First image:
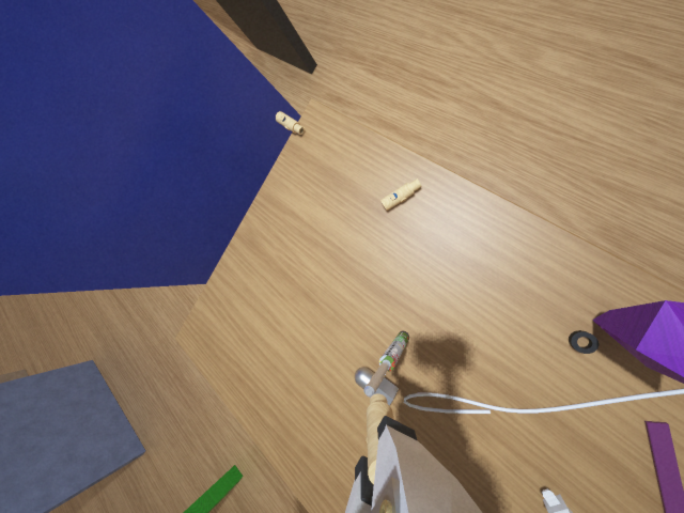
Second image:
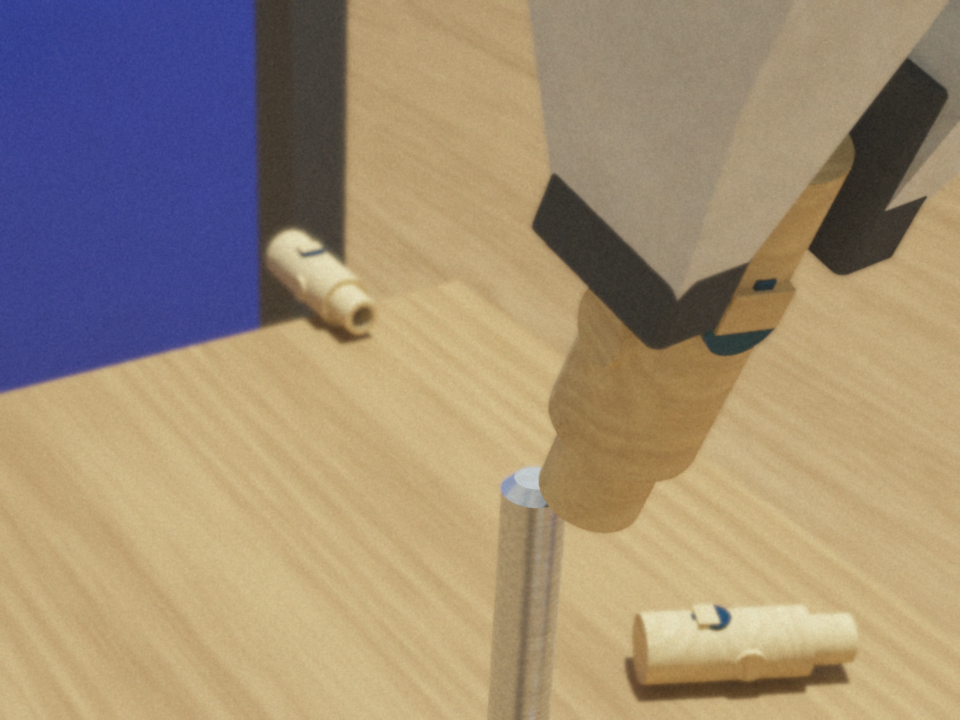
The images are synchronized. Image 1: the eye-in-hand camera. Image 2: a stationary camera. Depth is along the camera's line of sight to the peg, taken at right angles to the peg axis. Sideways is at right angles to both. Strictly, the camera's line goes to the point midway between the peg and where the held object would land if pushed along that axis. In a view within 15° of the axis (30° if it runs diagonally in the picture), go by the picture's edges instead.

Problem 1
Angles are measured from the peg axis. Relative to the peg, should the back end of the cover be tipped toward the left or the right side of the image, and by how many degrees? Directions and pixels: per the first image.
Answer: Toward the left side, 20 degrees
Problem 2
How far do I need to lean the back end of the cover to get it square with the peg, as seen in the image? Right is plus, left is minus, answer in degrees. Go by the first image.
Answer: -20°
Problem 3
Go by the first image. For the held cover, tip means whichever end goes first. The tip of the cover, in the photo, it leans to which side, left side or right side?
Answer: left
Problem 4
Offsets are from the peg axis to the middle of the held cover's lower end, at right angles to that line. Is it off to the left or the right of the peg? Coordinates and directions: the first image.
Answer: right
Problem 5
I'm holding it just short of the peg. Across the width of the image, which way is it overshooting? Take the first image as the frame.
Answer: To the right.
